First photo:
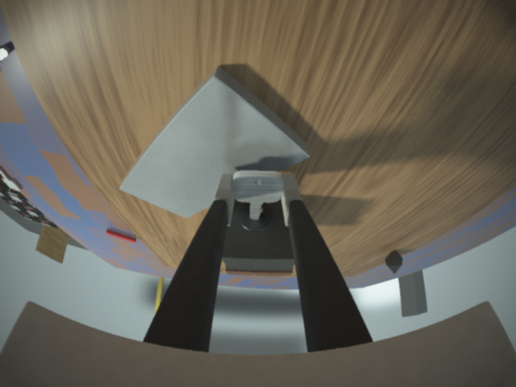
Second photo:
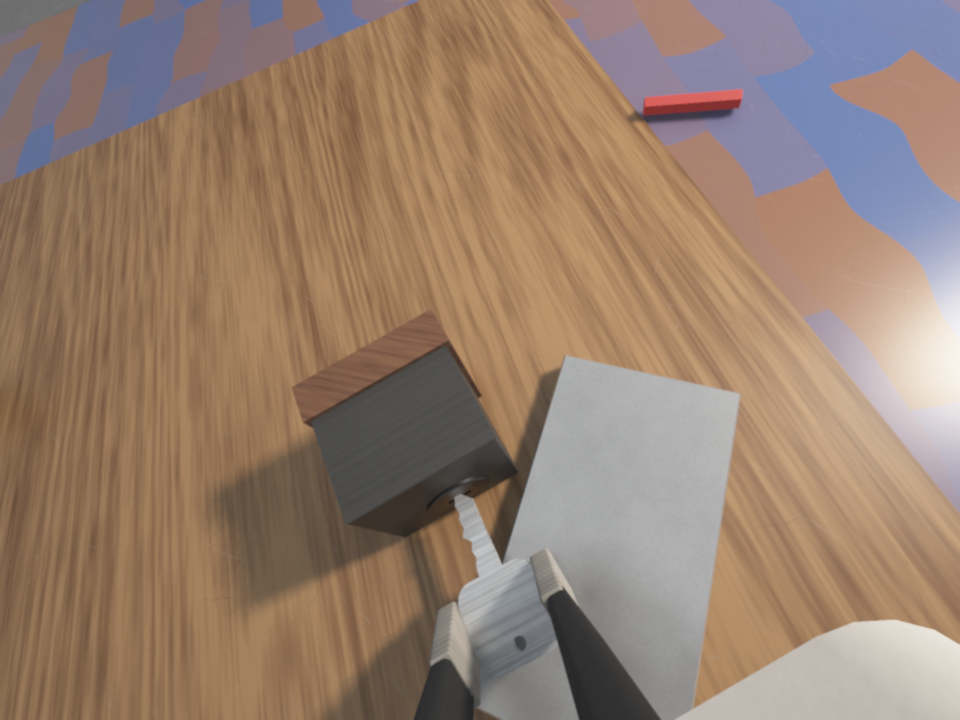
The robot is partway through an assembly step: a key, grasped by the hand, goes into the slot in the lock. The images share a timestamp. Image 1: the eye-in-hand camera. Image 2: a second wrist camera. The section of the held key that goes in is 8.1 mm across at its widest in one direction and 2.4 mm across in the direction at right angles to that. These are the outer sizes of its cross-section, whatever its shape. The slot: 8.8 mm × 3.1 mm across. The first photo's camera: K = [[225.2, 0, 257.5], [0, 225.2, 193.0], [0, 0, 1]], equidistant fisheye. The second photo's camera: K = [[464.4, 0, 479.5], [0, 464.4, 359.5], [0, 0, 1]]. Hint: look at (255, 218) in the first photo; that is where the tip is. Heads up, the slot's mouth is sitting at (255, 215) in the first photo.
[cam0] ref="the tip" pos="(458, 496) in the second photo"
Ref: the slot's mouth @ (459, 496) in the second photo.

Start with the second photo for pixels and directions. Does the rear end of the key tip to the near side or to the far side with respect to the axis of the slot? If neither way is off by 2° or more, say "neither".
neither

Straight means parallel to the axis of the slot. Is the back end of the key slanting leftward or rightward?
It slants leftward.

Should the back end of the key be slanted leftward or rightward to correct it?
It should be slanted rightward.

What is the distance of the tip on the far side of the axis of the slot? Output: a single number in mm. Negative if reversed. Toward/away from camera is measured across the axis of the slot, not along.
-2.2

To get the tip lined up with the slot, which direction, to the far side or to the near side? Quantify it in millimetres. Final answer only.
far side, 2.2 mm

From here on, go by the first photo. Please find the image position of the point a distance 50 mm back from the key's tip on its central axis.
(258, 176)

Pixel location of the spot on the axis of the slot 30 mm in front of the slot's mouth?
(255, 193)

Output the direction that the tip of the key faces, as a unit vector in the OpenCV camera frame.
[-0.04, 0.51, 0.86]

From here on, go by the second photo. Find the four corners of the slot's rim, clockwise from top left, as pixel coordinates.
(447, 502), (469, 489), (471, 491), (450, 503)

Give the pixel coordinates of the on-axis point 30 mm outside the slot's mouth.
(499, 581)

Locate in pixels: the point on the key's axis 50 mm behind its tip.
(524, 652)

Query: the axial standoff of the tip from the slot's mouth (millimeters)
0.2 mm

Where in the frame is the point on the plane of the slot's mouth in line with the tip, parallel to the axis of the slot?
(458, 495)

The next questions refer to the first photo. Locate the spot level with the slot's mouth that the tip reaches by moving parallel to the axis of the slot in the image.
(255, 218)

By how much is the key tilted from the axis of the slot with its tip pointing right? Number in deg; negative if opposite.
-2

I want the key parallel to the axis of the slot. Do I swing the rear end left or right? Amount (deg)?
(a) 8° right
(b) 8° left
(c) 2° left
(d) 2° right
c
